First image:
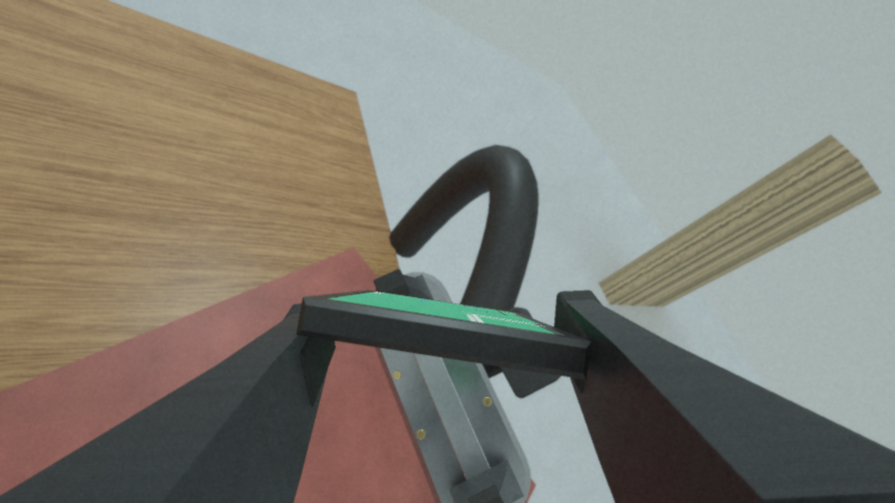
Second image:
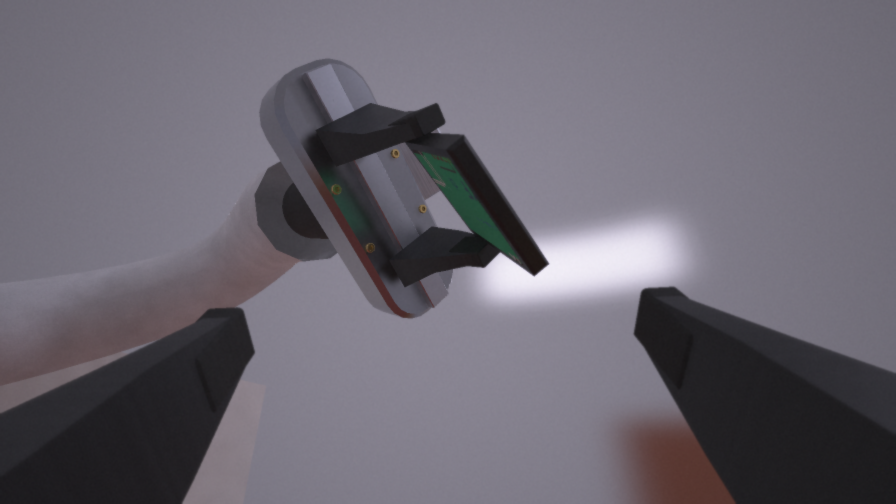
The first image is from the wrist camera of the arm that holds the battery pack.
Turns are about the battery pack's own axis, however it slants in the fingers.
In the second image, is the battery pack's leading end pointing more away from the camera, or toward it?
toward
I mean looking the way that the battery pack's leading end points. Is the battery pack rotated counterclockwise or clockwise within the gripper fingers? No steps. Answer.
clockwise
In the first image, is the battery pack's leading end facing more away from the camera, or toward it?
away
